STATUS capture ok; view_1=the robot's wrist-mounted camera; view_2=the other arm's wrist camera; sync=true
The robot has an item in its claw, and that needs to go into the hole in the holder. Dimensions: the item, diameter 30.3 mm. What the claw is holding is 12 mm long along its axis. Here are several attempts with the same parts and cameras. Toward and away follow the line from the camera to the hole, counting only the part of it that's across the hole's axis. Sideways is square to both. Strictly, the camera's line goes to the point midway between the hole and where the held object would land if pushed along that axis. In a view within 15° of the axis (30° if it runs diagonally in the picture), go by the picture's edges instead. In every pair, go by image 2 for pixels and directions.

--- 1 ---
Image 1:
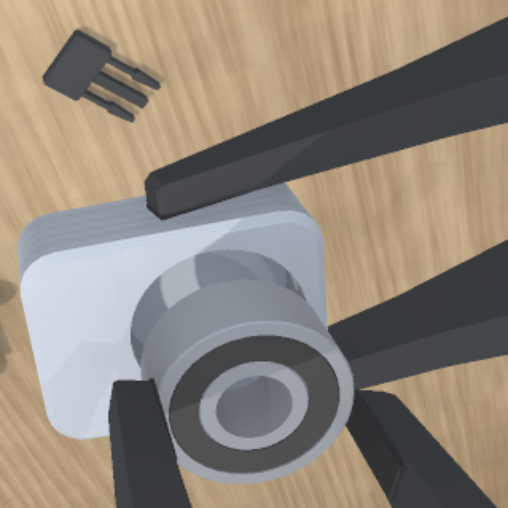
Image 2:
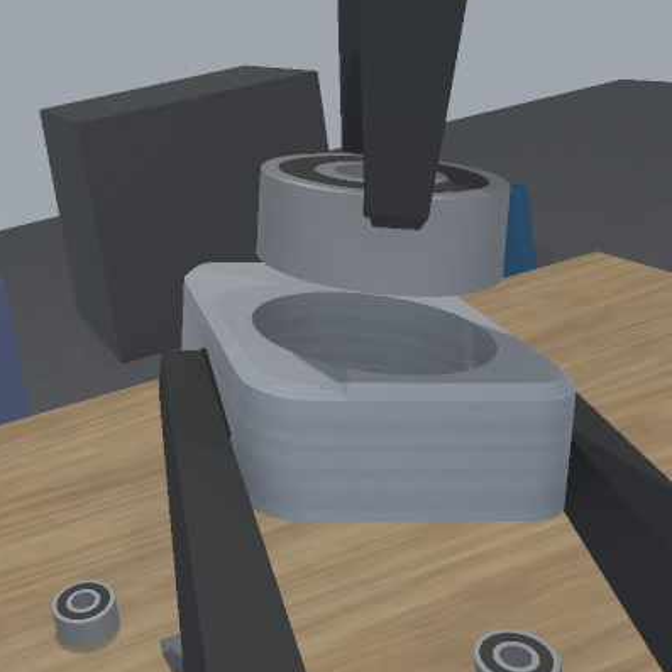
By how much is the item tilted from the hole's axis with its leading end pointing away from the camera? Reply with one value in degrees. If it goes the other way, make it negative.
0

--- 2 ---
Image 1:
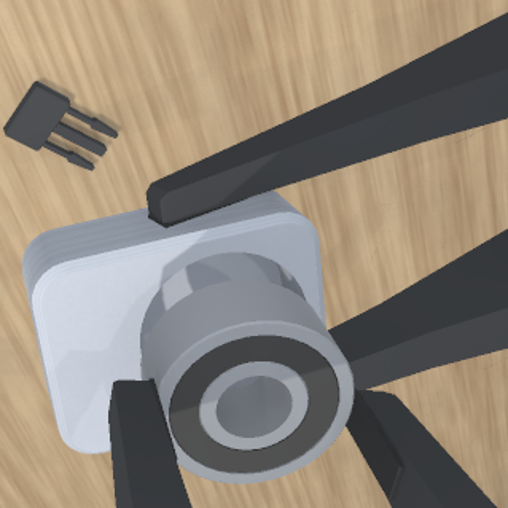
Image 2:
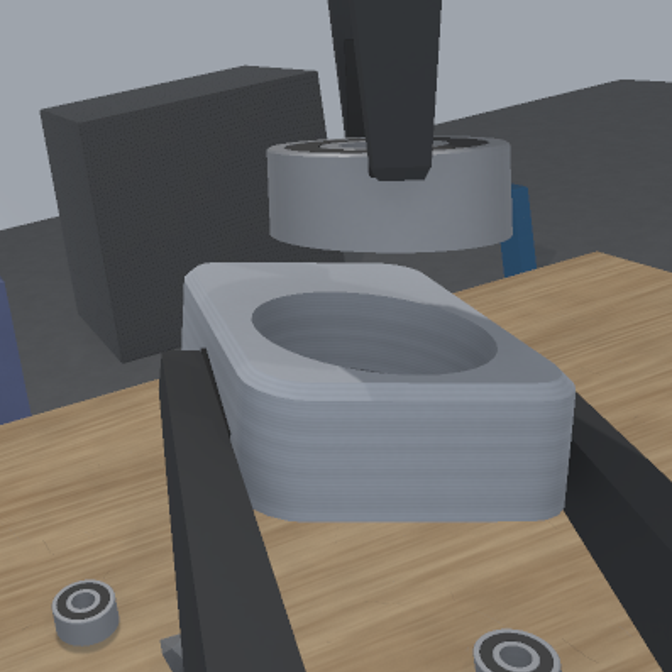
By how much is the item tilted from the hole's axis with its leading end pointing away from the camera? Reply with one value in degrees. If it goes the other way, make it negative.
-4

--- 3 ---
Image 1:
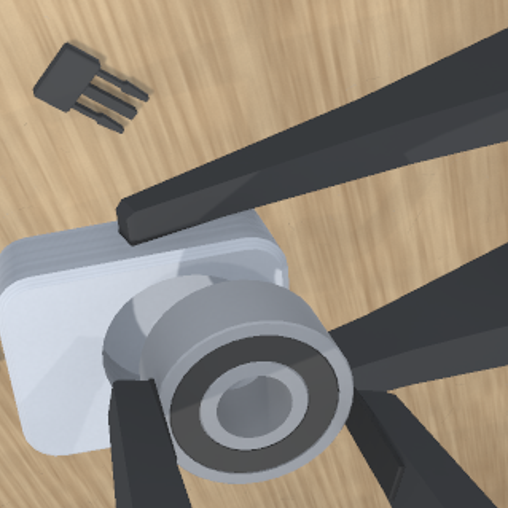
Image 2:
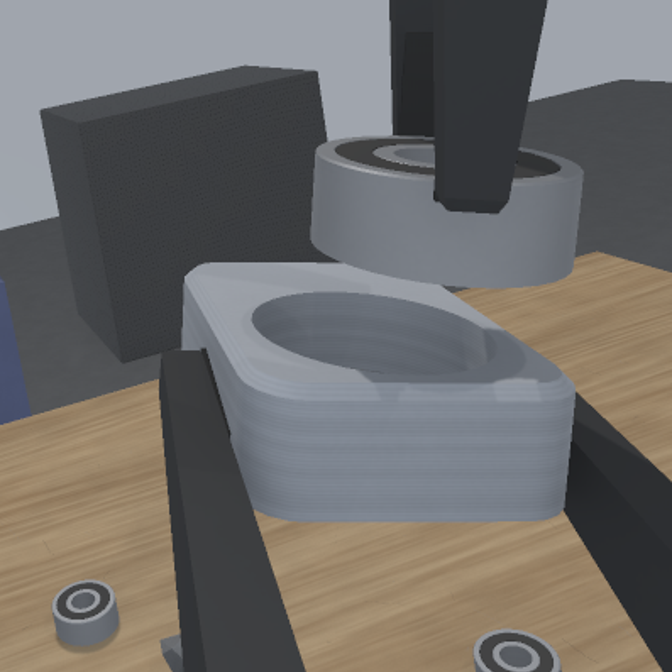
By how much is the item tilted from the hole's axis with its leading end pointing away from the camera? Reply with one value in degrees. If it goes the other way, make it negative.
1

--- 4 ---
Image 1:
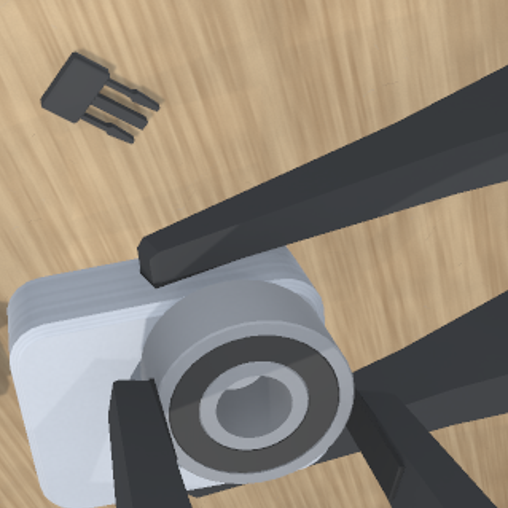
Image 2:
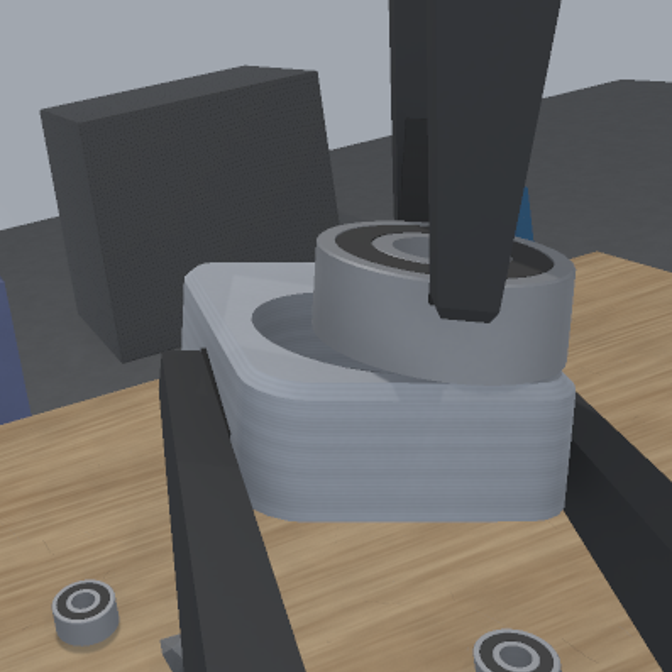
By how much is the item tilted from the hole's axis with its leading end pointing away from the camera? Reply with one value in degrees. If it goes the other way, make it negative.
0
